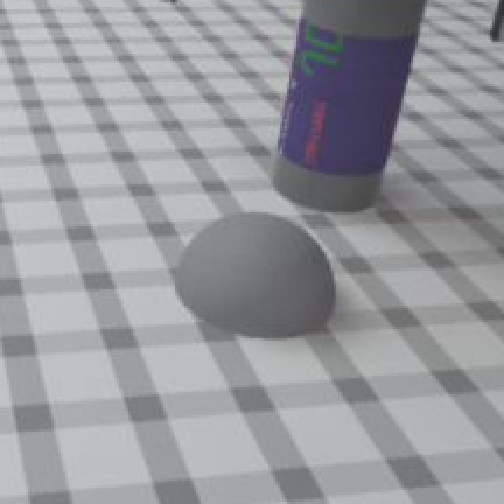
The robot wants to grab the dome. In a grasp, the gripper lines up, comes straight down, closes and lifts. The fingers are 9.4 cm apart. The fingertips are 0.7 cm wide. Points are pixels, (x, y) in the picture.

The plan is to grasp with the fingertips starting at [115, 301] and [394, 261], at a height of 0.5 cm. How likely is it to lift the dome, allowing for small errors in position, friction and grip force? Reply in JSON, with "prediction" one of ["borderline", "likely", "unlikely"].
{"prediction": "likely"}
